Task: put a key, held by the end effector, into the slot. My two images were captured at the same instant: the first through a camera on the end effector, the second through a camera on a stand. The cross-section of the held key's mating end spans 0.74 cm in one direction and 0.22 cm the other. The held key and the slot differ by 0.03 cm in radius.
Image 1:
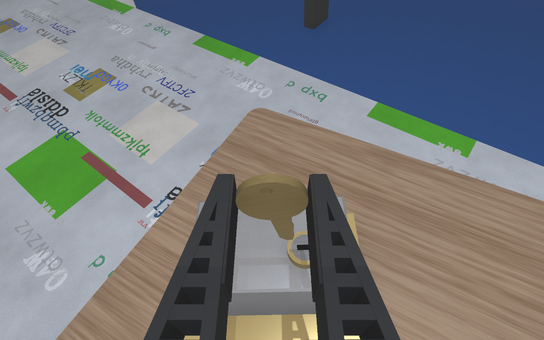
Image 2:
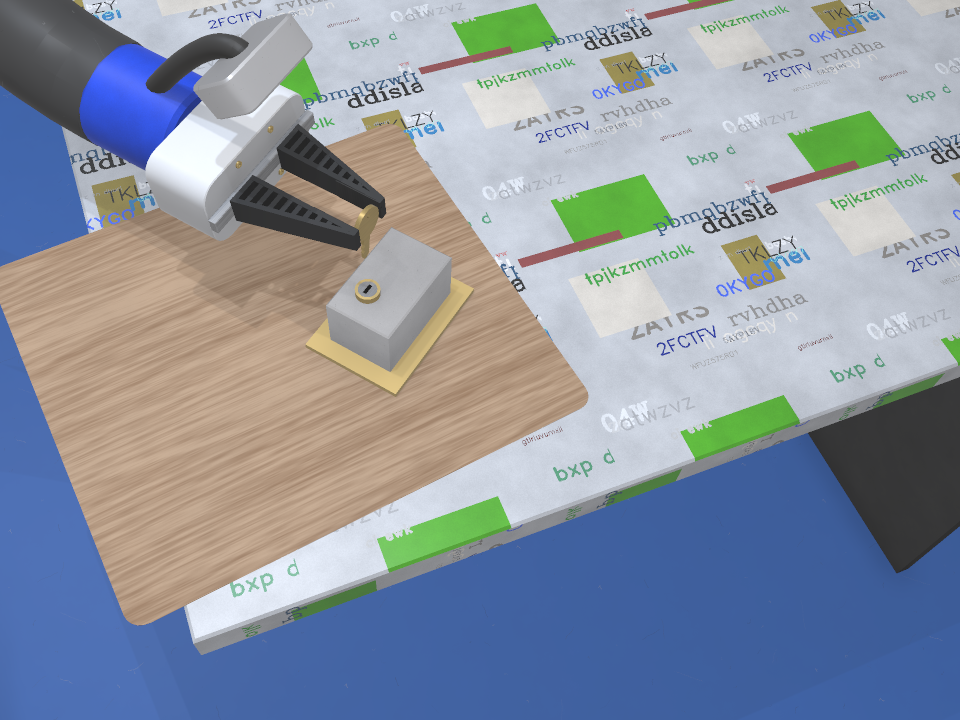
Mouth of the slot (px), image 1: [305, 247]
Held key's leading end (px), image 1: [290, 237]
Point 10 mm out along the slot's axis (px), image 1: [305, 238]
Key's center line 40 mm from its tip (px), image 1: [265, 184]
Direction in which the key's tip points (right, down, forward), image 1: [0.24, 0.58, 0.78]
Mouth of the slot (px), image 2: [367, 289]
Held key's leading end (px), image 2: [364, 257]
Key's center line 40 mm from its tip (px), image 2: [366, 212]
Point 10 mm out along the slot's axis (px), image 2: [366, 280]
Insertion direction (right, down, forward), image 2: [-0.05, 0.52, 0.85]
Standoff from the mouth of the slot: 23.9 mm
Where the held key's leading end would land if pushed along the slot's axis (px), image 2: [366, 278]
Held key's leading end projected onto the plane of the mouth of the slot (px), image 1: [291, 259]

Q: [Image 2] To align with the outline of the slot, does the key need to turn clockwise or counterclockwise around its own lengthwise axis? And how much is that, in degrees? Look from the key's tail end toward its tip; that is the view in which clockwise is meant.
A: 0°

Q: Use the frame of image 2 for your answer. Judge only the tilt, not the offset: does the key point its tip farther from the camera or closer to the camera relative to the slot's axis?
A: Closer

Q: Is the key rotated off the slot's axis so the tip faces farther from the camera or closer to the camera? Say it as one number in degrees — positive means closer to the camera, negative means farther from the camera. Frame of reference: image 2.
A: +8

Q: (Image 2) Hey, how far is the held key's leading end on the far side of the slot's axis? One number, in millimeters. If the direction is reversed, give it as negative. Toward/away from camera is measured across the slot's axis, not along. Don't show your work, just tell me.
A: +9.1

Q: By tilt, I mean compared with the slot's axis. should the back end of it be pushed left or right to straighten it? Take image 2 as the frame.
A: left

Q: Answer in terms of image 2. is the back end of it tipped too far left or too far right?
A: right
